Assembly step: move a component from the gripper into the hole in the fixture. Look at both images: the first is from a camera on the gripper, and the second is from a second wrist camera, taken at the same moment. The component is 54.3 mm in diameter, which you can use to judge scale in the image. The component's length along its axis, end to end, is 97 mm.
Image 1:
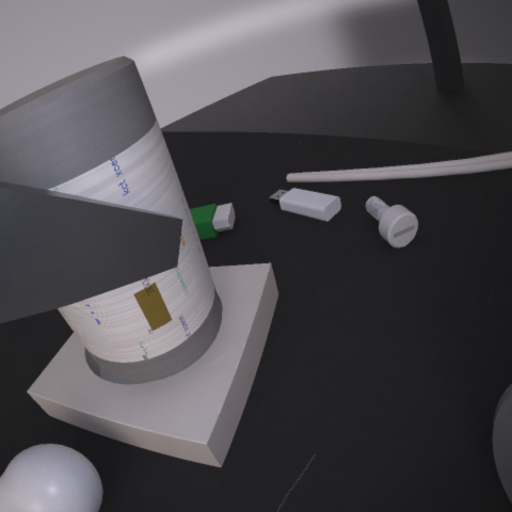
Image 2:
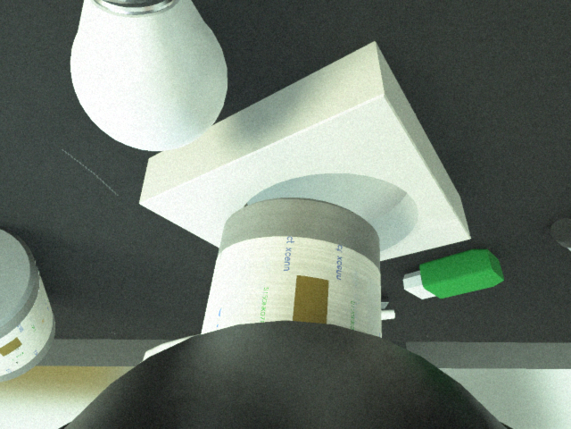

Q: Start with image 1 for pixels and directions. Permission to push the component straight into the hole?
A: Not yet. Swing the component's rear end 6° away from the camera, pivoting on its leading end. Move the component 9.3 mm away from the camera. Then push it straight in.
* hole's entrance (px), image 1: (150, 325)
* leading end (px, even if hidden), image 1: (155, 327)
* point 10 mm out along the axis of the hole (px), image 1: (141, 308)
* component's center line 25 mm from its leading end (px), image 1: (133, 283)
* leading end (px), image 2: (300, 237)
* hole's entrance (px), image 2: (326, 226)
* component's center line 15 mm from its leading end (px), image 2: (297, 276)
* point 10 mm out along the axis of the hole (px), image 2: (328, 251)
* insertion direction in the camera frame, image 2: [0.00, -0.86, 0.51]
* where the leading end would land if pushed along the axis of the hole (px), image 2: (300, 225)
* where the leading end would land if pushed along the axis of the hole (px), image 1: (160, 335)
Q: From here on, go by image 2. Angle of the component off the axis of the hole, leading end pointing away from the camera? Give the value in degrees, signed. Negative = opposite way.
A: 1
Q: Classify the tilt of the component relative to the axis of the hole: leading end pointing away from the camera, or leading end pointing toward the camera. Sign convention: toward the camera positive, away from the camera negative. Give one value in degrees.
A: -1
